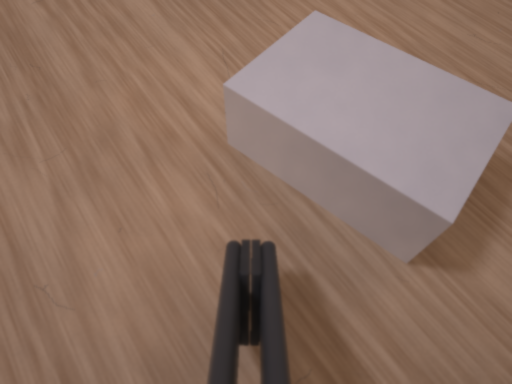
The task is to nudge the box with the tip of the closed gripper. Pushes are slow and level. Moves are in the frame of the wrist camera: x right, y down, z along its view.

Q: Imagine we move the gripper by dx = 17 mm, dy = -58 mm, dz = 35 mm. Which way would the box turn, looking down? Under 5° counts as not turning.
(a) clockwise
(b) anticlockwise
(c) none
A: a
